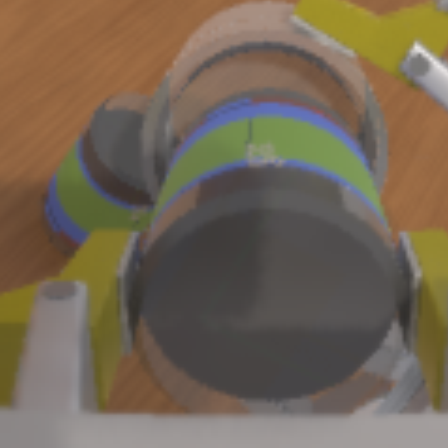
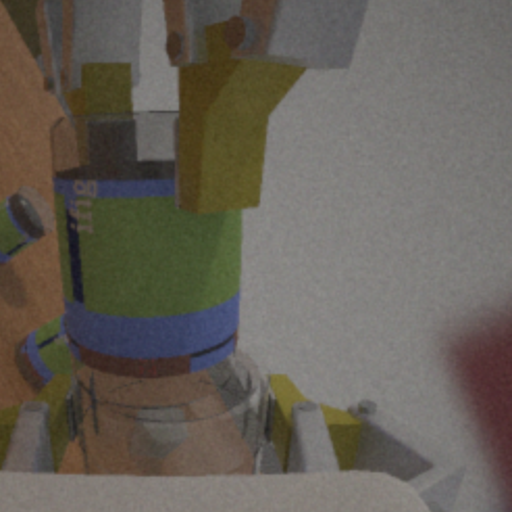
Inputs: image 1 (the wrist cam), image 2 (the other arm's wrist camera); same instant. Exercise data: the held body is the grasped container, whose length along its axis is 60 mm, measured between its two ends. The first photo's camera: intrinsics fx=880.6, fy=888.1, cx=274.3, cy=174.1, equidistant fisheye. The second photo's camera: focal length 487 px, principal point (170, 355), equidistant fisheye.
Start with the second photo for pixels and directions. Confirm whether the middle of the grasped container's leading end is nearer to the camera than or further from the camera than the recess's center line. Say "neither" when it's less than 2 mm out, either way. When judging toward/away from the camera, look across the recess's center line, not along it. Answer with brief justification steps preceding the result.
The second photo: leading end at (154, 368), recess at (170, 370)
The first photo: leading end at (269, 182), recess at (264, 154)
Let g be the gap along the axis, d the offset away from the second photo's camera, and s the offset to the right in the second photo
s ≈ -4.0 mm
In the second photo it looks 0.5 mm out along the axis: 0.88 g + 0.48 d + 0.01 s = 0.5
In the first photo it looks 1.3 mm across the axis (right is positive): -0.9 d + 0.45 s = 1.3
Solving: g = 2.5 mm, d = -3.4 mm
Answer: Nearer
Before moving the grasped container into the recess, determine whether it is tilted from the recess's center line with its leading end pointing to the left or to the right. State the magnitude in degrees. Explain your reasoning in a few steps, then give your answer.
Leading end at (154, 368)
50 mm back along its center line: (147, 157)
If it were straight, that would be at (151, 157)
The difference has a component of 4.3 px to the left
At about 4.76 px/mm, that's 4.3 / 4.76 = 0.9 mm
Its back end leans asin(0.9 / 50) = 1° that way, so its leading end points to the right
Answer: Right, 1°
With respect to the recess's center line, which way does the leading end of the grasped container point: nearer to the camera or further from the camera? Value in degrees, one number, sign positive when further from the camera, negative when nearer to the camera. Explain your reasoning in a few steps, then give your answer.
If it were straight, the grasped container would be seen about 62° from end-on
It's seen about 61° from end-on
Its back end leans 62 - 61 = 1° nearer to the camera, so its leading end points further from the camera
Answer: 1
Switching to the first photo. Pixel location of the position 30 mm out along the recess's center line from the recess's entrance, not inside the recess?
(261, 205)
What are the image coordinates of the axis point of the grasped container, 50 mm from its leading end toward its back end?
(269, 297)
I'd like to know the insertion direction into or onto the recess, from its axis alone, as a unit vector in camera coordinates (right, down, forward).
[0.00, -0.31, 0.95]
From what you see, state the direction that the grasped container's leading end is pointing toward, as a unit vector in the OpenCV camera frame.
[-0.01, -0.33, 0.94]
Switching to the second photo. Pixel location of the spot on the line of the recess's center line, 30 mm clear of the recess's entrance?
(170, 254)
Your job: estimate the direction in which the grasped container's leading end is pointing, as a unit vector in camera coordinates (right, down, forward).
[0.02, 0.88, 0.47]
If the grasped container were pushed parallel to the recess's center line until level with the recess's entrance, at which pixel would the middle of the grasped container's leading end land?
(154, 376)
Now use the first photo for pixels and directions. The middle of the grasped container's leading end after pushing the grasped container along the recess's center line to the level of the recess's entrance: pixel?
(269, 179)
